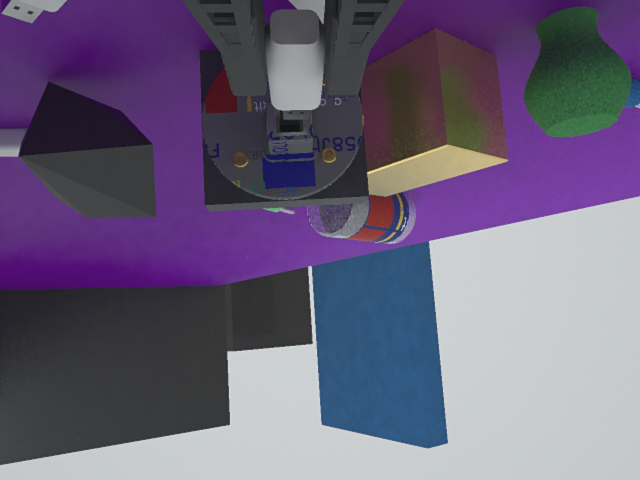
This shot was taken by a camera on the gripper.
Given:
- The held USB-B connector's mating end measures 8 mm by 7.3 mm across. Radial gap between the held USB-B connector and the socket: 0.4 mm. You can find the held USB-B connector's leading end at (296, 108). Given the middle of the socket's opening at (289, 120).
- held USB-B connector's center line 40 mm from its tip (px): (295, 45)
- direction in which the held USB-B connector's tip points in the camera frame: [-0.03, 0.15, 0.99]
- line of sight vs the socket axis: 21°
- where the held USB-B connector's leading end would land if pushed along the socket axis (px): (296, 115)

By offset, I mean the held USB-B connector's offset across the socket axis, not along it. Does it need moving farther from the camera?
No.

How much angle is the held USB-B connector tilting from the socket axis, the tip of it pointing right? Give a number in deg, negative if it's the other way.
0

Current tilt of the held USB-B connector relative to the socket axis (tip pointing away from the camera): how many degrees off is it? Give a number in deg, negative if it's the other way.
0

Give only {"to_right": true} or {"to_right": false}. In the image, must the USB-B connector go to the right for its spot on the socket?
{"to_right": false}

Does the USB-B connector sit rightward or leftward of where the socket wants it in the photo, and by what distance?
Rightward, 2.3 mm

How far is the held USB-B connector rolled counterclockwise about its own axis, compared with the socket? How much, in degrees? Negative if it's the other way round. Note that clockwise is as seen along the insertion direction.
-2
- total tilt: 0°
